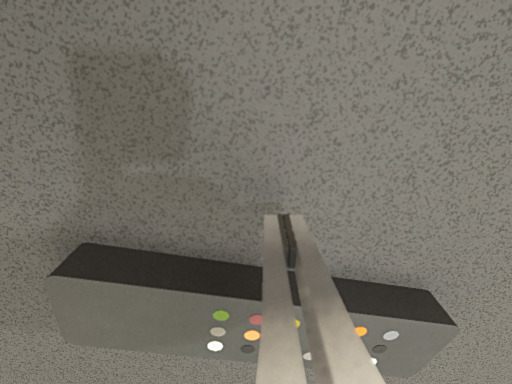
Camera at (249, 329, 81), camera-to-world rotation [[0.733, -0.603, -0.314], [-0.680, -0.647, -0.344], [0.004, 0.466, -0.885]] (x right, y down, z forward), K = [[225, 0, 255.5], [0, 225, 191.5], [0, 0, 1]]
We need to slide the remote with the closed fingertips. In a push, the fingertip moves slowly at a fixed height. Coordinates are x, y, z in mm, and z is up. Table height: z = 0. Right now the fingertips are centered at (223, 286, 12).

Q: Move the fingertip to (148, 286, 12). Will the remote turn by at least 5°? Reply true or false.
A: true
